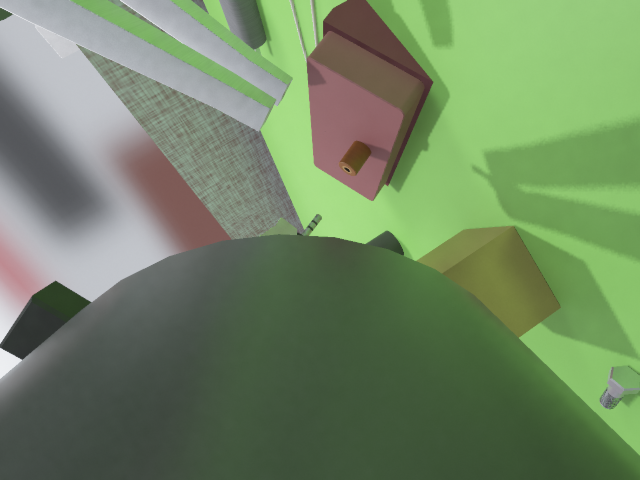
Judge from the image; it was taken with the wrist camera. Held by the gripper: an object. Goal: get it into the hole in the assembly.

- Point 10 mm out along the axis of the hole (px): (336,184)
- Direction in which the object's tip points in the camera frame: [0.58, -0.77, 0.25]
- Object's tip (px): (319,215)
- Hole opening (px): (347,169)
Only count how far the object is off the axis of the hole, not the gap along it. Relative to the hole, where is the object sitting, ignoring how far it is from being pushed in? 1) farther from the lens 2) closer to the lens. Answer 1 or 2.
2
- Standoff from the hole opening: 32 mm
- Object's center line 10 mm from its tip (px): (307,231)
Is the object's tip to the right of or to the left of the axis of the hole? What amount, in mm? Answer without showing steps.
Right, 2 mm
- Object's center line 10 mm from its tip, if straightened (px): (308,232)
